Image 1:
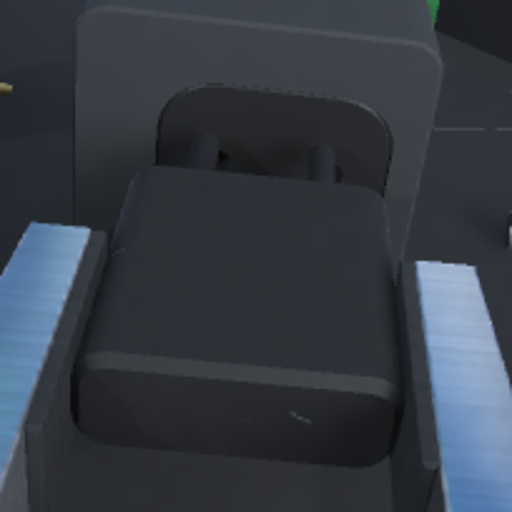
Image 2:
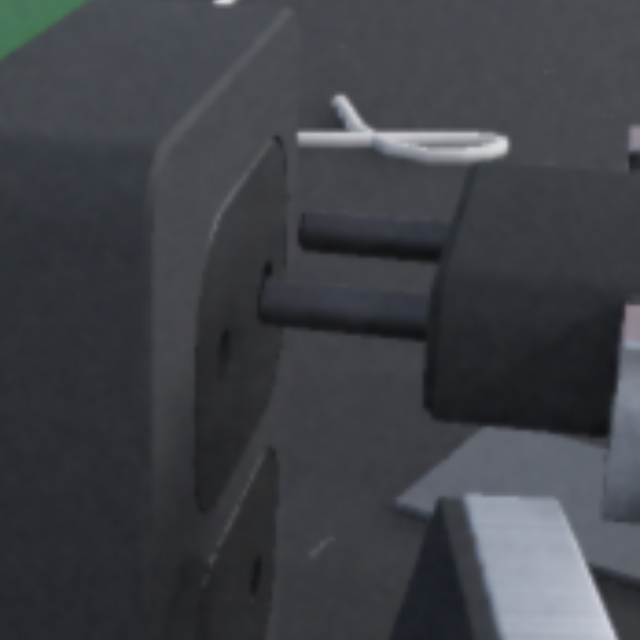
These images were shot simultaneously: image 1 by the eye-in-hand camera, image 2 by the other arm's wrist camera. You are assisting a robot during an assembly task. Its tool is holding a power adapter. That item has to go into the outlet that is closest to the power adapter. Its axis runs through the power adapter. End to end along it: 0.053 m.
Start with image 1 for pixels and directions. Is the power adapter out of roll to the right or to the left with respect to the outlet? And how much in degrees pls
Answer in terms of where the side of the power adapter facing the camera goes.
0.6° left
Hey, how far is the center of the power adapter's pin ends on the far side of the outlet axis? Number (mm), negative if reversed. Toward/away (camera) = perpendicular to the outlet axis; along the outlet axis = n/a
-7
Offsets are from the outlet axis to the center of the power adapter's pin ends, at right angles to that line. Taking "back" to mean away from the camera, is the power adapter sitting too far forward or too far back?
too far forward
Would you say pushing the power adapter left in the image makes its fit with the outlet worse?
Yes
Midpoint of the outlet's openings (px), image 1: (271, 169)
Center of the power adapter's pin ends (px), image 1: (264, 147)
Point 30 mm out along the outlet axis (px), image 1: (260, 294)
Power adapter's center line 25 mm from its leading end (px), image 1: (253, 249)
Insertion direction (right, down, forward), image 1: [0.02, -0.46, 0.89]
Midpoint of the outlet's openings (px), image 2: (245, 319)
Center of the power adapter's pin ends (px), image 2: (282, 263)
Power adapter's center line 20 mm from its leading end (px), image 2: (485, 282)
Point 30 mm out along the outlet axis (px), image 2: (542, 348)
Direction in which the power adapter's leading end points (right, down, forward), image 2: [-0.94, -0.07, 0.34]
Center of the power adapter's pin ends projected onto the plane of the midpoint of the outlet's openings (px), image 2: (243, 259)
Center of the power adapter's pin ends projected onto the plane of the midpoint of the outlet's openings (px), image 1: (265, 134)
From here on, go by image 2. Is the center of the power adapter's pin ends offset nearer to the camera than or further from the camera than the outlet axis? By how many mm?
4 mm nearer
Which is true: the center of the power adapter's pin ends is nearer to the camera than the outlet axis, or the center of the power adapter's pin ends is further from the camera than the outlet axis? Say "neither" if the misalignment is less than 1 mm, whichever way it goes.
Nearer
